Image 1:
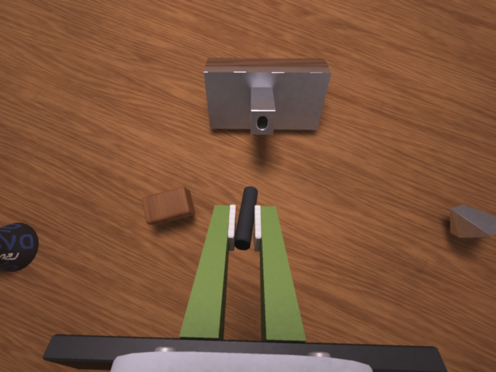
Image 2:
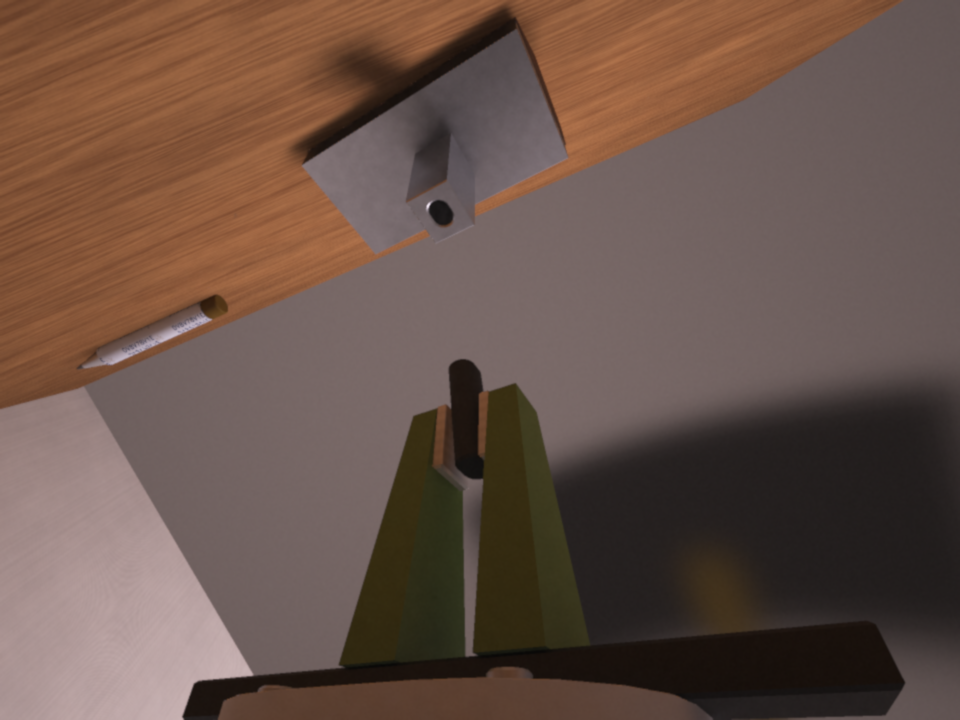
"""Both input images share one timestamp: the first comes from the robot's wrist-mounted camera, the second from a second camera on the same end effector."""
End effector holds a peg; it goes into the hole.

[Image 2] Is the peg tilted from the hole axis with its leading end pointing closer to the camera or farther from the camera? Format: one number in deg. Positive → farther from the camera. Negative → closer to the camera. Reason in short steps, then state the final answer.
Leading end at [464, 371]
20 mm back along its center line: [471, 434]
If it were straight, that would be at [463, 439]
The difference has a component of 4.9 px closer to the camera
At about 2.5 px/mm, that's 4.9 / 2.5 = 2.0 mm
Its tail end leans asin(2.0 / 20) = 6° that way, so its leading end points farther from the camera
Final answer: 6

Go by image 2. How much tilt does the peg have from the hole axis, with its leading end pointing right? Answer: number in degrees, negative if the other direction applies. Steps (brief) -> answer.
Leading end at [464, 371]
20 mm back along its center line: [471, 434]
If it were straight, that would be at [463, 439]
The difference has a component of 7.8 px right
At about 4.55 px/mm, that's 7.8 / 4.55 = 1.7 mm
Its tail end leans asin(1.7 / 20) = 5° that way, so its leading end points left
Final answer: -5
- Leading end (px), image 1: [250, 192]
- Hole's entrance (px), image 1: [262, 123]
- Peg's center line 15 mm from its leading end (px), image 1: [246, 217]
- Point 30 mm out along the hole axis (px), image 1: [264, 149]
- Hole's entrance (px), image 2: [440, 213]
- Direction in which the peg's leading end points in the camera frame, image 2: [-0.08, -0.69, 0.72]
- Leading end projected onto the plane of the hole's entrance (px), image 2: [468, 215]
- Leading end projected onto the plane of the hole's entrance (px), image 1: [250, 116]

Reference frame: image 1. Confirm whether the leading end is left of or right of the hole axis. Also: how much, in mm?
7.8 mm left

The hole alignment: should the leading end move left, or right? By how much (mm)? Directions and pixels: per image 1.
7.8 mm right
